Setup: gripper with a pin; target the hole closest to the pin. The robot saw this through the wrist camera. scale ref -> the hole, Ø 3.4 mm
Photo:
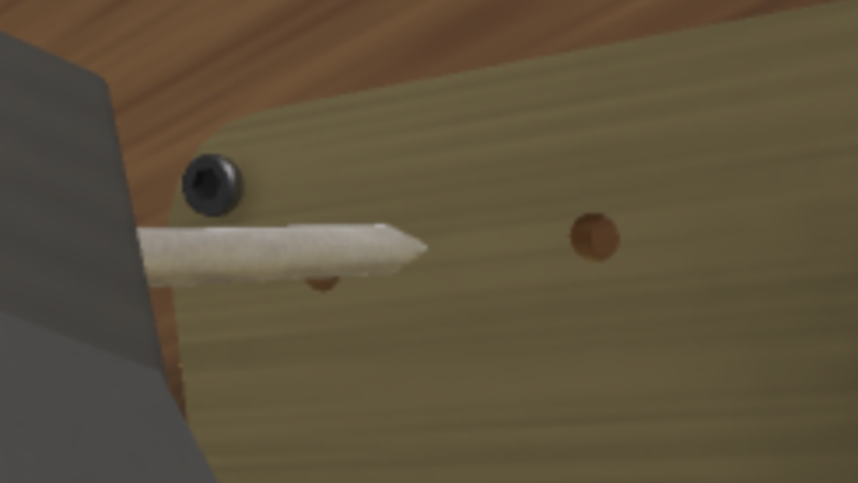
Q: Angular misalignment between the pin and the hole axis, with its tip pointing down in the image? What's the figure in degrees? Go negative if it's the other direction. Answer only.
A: -3
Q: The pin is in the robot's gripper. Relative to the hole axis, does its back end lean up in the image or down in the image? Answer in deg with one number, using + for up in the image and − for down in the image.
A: -3
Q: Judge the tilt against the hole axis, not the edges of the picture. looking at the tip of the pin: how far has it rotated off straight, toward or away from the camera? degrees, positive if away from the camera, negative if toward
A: -3°
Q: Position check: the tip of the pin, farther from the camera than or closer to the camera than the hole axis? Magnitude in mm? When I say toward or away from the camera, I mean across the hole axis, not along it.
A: Closer, 6 mm
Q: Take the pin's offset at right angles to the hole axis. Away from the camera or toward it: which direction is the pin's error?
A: Toward the camera.
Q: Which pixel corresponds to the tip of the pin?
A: (424, 248)
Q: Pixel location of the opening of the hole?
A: (594, 237)
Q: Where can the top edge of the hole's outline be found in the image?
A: (594, 212)
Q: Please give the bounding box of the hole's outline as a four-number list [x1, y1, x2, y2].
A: [569, 212, 619, 262]
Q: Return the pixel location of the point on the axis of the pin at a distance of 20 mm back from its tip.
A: (198, 256)
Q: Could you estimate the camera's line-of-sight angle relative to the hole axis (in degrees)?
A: 23 degrees
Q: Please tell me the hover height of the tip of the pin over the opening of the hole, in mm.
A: 36 mm
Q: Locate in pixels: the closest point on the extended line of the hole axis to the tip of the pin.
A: (327, 215)
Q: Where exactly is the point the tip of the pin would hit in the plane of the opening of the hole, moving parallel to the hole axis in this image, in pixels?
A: (683, 264)
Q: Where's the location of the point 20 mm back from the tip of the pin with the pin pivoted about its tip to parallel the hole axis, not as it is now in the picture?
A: (219, 235)
